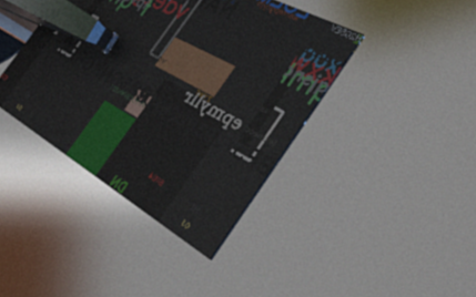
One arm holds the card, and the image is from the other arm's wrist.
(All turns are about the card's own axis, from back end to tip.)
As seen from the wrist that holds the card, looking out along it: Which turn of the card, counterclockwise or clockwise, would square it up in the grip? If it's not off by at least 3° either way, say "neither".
Clockwise
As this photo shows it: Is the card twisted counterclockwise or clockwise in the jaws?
Clockwise
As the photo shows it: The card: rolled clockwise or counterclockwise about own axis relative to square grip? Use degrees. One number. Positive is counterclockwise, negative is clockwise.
-6.5
